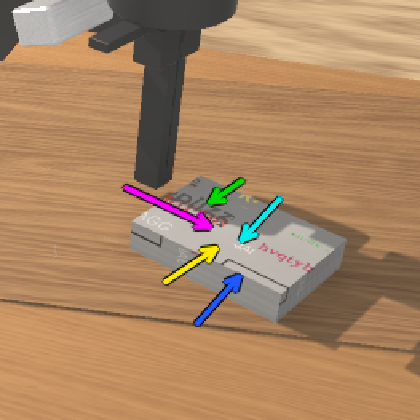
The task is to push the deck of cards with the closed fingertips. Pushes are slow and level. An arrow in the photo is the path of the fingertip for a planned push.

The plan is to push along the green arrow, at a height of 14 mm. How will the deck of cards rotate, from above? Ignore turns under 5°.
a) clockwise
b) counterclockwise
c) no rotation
b
